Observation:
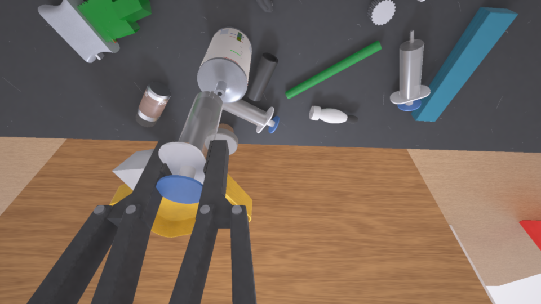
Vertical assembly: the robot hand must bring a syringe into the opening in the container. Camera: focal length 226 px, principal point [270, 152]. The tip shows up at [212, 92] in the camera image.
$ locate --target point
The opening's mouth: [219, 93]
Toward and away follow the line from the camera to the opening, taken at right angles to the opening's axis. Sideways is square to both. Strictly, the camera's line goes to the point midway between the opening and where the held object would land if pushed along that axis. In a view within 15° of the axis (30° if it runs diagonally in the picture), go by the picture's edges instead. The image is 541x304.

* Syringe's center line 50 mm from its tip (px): [200, 132]
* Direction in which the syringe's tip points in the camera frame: [0.00, -0.74, 0.67]
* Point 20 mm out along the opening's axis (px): [215, 108]
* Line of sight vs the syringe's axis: 35°
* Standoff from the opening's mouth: 2.6 mm
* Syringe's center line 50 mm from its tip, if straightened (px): [200, 132]
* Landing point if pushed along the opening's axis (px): [213, 90]
